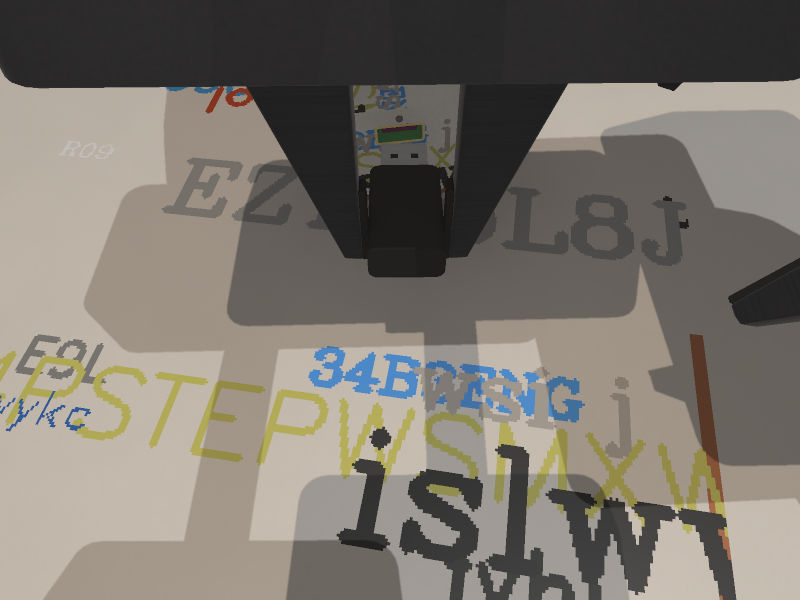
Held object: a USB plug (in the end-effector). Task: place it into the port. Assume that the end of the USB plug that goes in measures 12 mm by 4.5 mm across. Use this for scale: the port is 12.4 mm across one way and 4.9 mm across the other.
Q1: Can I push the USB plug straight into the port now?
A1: Not yet. Swing the USB plug's tail end 5° right and 6° away from the camera, pivoting on its leading end. Roll it 2° counterclockwise, as seen from its tail end. Then guide it straight in.

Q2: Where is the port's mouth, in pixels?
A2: (400, 133)

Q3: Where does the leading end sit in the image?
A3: (403, 149)

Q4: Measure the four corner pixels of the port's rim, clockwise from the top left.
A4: (376, 129), (422, 124), (422, 138), (378, 143)

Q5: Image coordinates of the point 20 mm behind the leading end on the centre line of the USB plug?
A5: (405, 199)

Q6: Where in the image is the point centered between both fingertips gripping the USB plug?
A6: (405, 252)

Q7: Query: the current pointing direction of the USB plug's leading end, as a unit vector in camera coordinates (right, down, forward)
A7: [-0.01, -0.77, 0.64]

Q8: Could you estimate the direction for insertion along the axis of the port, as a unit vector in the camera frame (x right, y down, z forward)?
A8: [-0.10, -0.82, 0.56]

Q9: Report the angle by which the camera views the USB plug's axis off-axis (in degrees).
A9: 36

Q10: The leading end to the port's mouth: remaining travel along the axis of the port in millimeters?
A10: 7.0 mm

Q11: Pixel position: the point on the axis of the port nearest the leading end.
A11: (402, 151)
